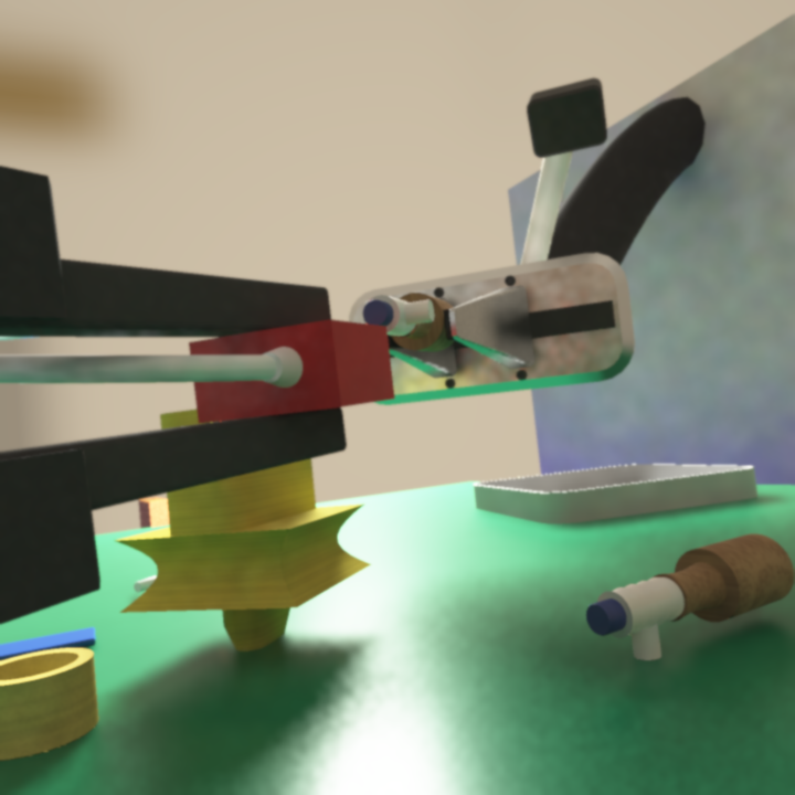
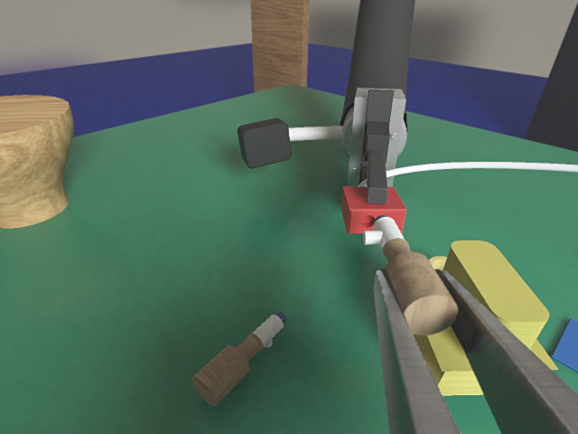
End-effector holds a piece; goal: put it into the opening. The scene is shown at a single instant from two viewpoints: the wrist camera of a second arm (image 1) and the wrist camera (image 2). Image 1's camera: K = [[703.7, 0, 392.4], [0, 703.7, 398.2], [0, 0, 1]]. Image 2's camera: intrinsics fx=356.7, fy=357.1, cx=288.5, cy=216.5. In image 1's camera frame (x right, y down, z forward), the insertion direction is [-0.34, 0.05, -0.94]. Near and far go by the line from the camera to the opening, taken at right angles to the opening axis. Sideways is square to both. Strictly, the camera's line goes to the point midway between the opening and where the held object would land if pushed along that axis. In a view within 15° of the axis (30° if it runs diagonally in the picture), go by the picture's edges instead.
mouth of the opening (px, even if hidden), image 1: [348, 365]
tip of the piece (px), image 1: [374, 313]
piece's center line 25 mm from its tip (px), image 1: [401, 318]
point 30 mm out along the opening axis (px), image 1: [390, 364]
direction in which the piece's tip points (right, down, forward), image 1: [-0.30, 0.05, -0.95]
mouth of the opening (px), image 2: [368, 221]
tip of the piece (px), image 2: [381, 221]
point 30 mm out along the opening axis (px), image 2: [378, 250]
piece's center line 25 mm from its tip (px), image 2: [395, 248]
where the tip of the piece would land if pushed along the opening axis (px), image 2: [372, 199]
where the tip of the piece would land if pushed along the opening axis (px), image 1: [338, 306]

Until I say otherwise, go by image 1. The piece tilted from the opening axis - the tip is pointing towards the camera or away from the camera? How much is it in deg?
2° towards

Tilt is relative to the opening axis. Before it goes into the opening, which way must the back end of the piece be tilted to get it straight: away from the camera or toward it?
The back end must be tilted 2° toward the camera.

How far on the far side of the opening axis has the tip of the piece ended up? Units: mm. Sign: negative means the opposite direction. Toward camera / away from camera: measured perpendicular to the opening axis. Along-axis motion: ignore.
3.7

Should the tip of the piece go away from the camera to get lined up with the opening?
no

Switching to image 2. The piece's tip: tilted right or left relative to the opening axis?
left

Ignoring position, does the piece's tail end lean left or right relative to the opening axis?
right
